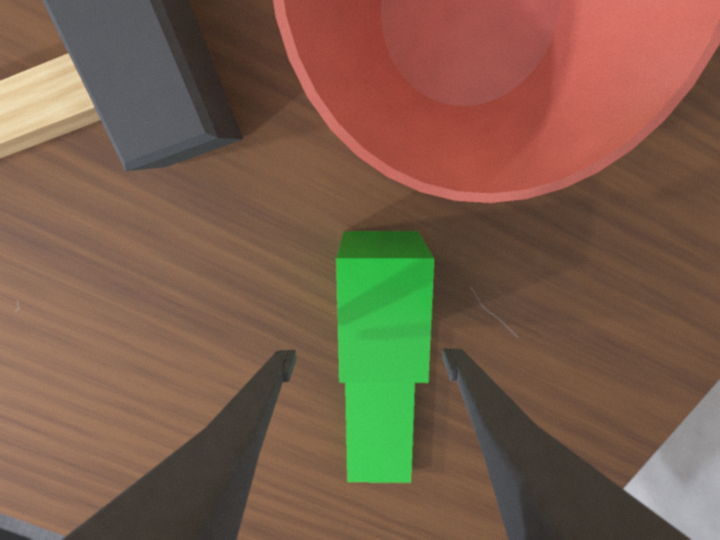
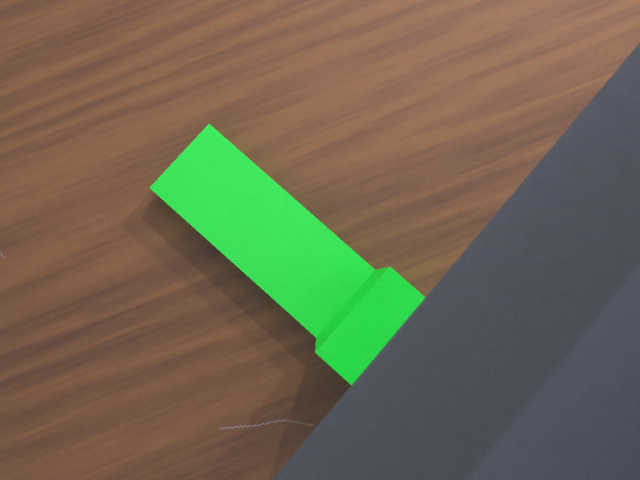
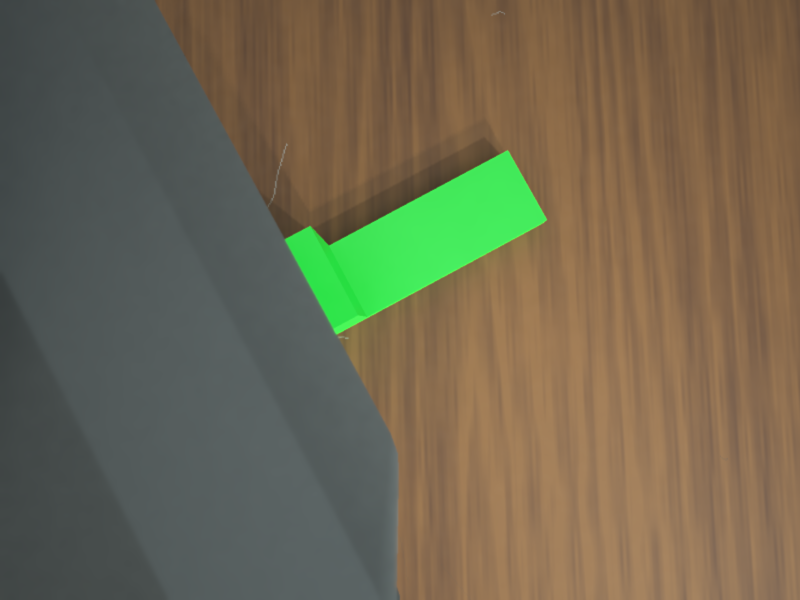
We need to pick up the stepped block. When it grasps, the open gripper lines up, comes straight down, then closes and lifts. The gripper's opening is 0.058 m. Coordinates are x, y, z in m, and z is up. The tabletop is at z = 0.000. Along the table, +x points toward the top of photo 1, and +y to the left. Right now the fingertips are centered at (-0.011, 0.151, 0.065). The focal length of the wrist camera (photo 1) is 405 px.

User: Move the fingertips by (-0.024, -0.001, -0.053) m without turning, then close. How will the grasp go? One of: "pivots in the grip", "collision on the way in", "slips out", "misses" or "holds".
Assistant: slips out

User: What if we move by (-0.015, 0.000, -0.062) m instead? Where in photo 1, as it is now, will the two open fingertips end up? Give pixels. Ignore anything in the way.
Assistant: (316, 323) and (420, 322)

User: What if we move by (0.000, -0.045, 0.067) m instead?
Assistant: (437, 495) and (685, 495)

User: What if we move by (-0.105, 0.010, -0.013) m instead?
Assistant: (291, 526) and (405, 526)

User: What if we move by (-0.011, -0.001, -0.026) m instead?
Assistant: (308, 347) and (432, 346)

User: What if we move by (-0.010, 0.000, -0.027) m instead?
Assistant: (306, 344) and (430, 343)

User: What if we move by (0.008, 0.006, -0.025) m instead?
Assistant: (291, 311) and (419, 309)

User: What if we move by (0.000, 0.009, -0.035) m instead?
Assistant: (289, 318) and (410, 317)
